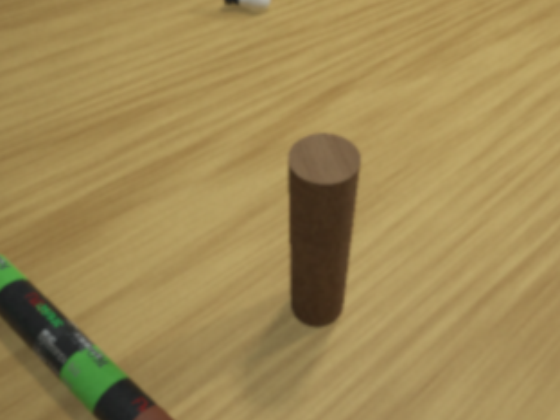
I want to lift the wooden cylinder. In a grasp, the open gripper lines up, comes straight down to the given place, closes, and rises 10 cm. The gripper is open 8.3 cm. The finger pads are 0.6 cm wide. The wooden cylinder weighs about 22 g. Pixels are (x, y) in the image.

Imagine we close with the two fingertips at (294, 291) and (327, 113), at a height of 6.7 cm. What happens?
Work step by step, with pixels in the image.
Way in: clear.
The fingers overlap it by 2.1 cm from their tips.
Width at the pads: 2.3 cm
Once gripped, the pads press on it head-on.
Weight: about 22 g
Center of mass: (320, 241), 0.4 cm horizontally from the middle of where it's gripped
The pads can hold that.
Answer: It's held firmly, and lifts cleanly.
